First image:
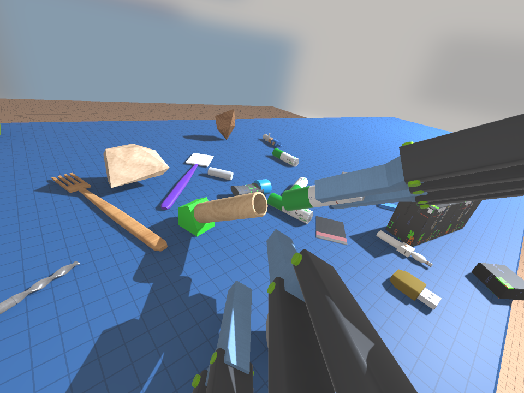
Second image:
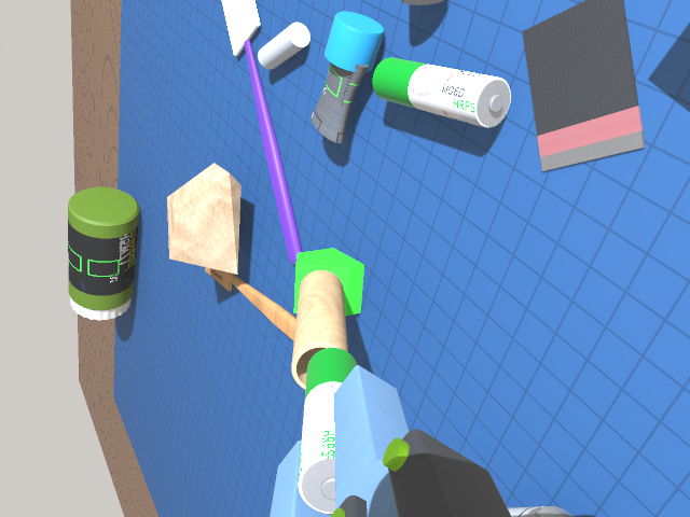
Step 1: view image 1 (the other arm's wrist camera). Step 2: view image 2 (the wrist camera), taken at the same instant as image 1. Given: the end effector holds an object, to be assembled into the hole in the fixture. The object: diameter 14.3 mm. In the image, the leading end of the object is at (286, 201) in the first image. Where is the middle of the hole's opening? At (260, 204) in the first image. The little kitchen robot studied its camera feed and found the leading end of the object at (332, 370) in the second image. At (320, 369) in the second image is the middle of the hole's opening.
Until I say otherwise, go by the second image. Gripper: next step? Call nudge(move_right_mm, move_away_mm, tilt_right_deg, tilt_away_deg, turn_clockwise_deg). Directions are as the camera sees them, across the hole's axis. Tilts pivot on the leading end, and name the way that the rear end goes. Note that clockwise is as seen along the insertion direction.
nudge(-3.6, 8.8, 0, 2, 0)
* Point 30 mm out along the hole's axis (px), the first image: (297, 198)
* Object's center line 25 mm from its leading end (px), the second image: (332, 418)
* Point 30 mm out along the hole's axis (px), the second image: (319, 425)
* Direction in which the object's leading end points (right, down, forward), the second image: [-0.02, -0.29, 0.96]
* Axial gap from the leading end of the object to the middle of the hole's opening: 16.3 mm
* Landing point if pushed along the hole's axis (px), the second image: (331, 343)
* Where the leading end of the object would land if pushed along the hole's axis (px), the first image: (268, 203)
